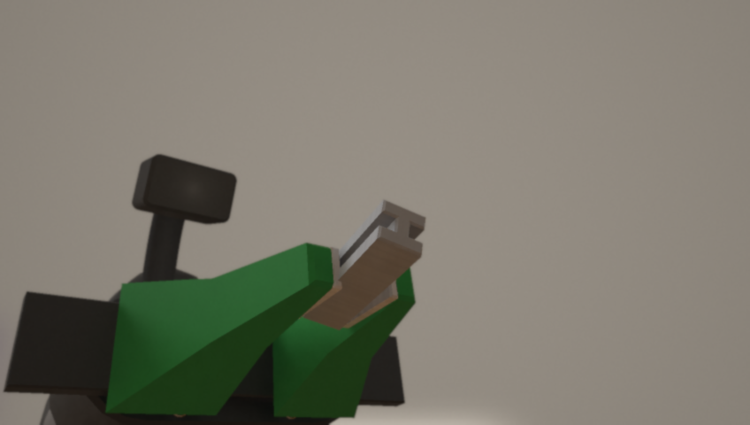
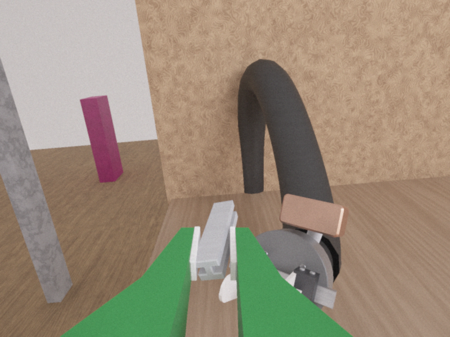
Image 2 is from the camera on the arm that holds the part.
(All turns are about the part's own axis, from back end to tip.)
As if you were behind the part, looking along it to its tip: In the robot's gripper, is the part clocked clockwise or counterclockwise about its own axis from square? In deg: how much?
Counterclockwise, 16°
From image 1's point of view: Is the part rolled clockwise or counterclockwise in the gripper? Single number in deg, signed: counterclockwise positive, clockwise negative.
-16
